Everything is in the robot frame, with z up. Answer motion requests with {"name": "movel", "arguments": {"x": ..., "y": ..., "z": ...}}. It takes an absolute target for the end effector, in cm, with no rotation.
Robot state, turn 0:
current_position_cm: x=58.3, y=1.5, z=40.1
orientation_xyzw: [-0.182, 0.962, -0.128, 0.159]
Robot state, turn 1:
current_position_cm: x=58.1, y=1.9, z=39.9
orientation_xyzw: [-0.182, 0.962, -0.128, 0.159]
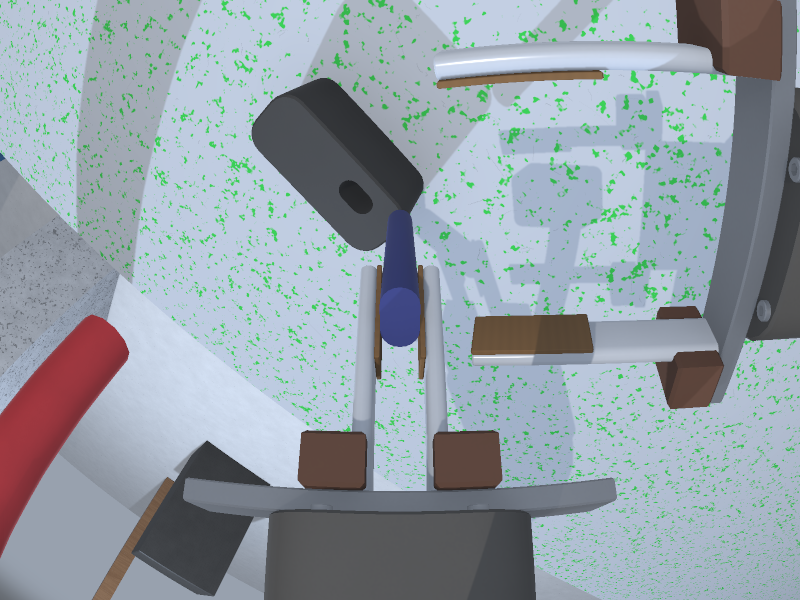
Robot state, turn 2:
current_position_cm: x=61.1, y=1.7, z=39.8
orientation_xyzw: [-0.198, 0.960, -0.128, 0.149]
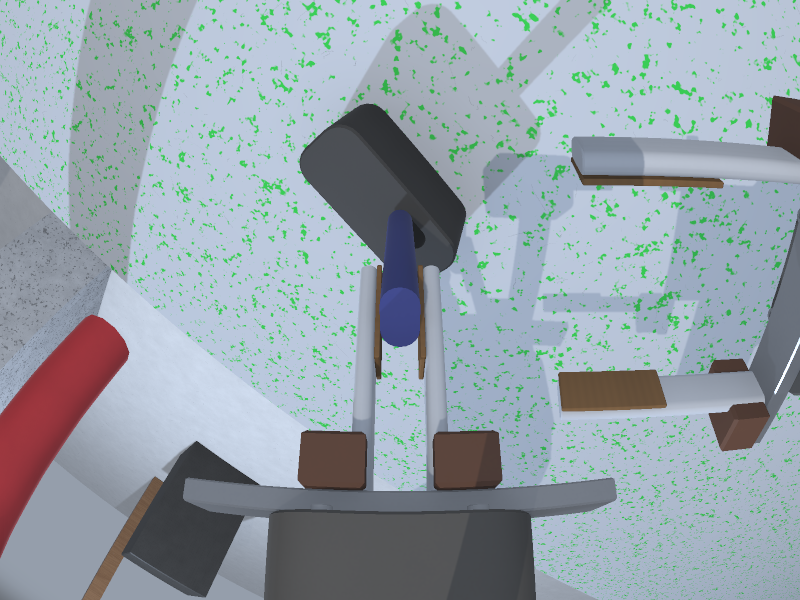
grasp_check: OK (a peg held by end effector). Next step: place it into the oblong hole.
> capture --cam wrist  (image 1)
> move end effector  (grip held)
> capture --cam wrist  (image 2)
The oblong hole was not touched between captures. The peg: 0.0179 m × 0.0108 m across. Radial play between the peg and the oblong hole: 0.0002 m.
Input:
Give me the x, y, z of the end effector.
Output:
x=61.1, y=1.7, z=39.8

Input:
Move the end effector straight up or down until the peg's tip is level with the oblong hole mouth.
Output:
{"name": "movel", "arguments": {"x": 61.1, "y": 1.7, "z": 39.5}}

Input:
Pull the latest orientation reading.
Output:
[-0.198, 0.960, -0.128, 0.149]
